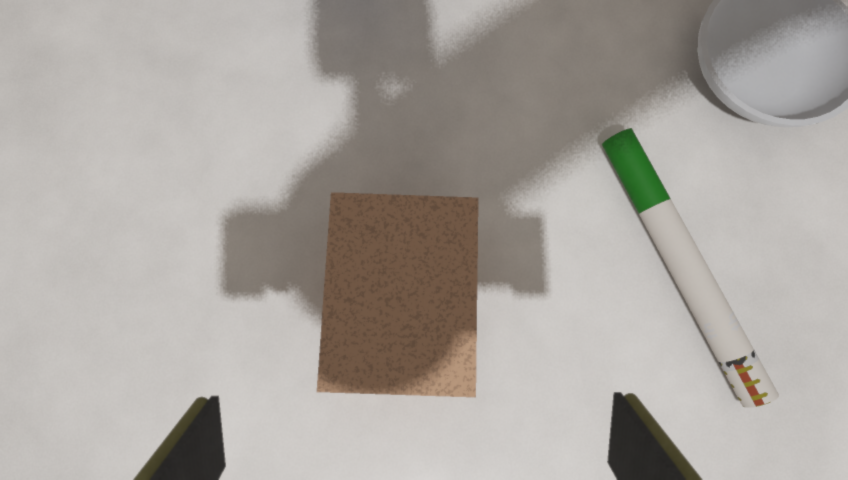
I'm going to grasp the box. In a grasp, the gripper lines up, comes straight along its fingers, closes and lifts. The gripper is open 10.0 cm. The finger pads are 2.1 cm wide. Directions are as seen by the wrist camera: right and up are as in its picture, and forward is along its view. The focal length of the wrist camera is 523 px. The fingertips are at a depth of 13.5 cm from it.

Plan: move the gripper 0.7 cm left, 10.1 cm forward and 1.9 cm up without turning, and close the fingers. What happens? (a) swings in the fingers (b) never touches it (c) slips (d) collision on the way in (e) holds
e
